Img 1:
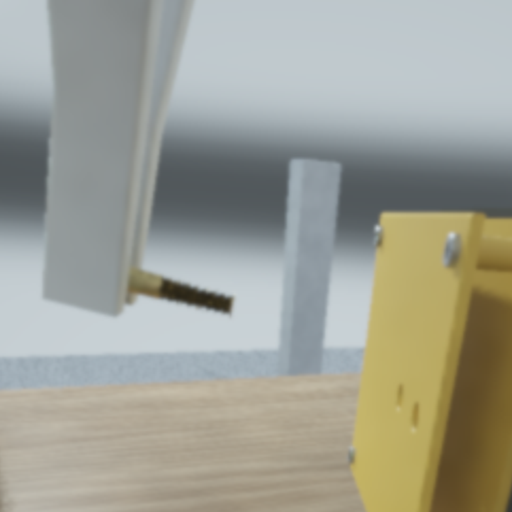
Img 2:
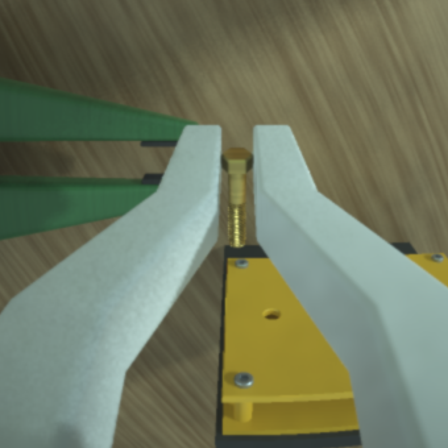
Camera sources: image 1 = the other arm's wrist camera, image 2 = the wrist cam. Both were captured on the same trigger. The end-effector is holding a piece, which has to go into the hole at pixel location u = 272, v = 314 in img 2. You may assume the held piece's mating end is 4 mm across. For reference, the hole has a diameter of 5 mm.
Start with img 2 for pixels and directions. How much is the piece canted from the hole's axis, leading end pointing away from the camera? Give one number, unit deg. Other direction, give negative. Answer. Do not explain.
10

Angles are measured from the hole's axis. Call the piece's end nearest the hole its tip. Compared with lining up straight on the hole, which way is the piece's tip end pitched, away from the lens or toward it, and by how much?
Away from the lens, 10°

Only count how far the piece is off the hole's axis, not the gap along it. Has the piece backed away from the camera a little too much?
No

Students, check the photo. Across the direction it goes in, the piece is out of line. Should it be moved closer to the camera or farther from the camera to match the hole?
Farther
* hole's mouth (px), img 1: (415, 417)
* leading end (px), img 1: (233, 306)
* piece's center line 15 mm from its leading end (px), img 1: (143, 283)
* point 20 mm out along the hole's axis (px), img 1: (315, 411)
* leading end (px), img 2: (237, 242)
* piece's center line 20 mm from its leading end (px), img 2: (237, 169)
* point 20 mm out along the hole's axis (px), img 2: (275, 260)
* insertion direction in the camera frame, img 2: [-0.01, 0.95, 0.30]
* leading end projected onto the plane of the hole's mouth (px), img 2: (236, 355)
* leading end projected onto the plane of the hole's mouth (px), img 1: (447, 321)
